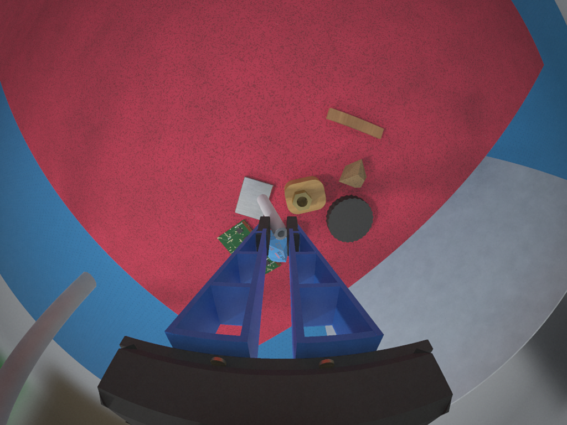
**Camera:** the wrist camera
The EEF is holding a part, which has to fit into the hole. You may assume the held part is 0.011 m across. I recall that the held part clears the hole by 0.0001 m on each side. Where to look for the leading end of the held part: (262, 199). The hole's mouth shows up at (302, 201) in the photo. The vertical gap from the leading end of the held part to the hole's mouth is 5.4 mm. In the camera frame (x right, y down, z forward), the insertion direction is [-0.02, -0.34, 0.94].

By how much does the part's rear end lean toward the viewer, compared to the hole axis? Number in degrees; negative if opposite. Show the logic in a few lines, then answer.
If it were straight, the part would be seen about 17° from end-on
It's seen about 28° from end-on
Its rear end leans 28 - 17 = 11° away from the viewer, so its tip points toward the viewer
Answer: -11
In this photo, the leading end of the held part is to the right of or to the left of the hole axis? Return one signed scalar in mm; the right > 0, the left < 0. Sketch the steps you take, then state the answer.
Tip at (262, 199), hole at (302, 201)
Gap along the axis ≈ 5.4 mm
Pushed straight in, it lands at (262, 197)
Its miss has a component of 39.2 px to the left
Scale that way ≈ 0.99 px/mm
Offset = 39.2 / 0.99 = 39.6 mm
Answer: -39.6
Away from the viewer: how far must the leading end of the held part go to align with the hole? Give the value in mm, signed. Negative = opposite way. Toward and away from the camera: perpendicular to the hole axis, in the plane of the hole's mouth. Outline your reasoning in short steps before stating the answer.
Tip at (262, 199), hole at (302, 201)
Gap along the axis ≈ 5.4 mm
Pushed straight in, it lands at (262, 197)
Its miss has a component of 6.2 px toward the viewer
Scale that way ≈ 0.95 px/mm
Offset = 6.2 / 0.95 = 6.5 mm
Answer: 6.5
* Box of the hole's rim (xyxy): [296, 196, 307, 207]
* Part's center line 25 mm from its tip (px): (268, 210)
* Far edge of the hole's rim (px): (302, 207)
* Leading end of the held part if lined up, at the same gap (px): (302, 203)
